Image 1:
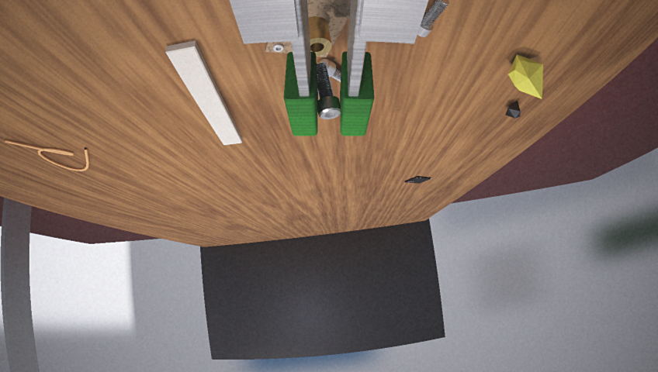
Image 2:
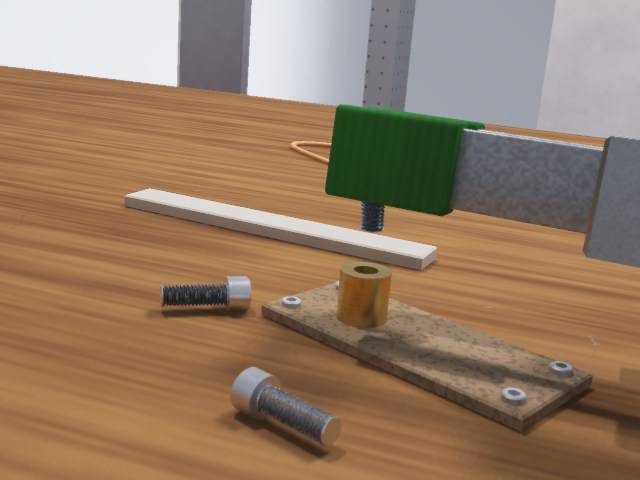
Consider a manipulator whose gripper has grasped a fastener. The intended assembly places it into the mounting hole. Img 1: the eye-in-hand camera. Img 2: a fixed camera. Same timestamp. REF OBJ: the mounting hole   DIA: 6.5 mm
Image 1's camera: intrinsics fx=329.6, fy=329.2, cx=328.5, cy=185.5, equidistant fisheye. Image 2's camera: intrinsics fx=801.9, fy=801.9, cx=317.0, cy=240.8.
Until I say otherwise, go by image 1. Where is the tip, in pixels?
[319, 66]

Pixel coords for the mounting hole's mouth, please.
[316, 47]

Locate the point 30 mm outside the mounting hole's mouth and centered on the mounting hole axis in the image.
[324, 105]

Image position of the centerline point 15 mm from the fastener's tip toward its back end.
[326, 96]

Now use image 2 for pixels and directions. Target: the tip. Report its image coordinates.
[372, 229]

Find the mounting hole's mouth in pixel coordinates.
[366, 269]

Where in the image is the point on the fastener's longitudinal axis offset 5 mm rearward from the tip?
[372, 210]

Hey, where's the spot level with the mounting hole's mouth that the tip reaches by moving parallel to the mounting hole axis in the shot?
[368, 270]

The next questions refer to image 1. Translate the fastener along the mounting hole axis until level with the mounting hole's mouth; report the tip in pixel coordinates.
[316, 46]

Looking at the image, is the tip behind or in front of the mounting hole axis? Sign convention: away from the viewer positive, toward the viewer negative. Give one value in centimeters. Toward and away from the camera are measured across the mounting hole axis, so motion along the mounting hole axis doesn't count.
-0.06

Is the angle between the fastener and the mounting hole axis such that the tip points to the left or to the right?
left

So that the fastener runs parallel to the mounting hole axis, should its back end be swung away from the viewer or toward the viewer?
toward

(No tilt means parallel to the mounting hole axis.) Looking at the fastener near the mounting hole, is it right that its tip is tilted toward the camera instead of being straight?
Yes
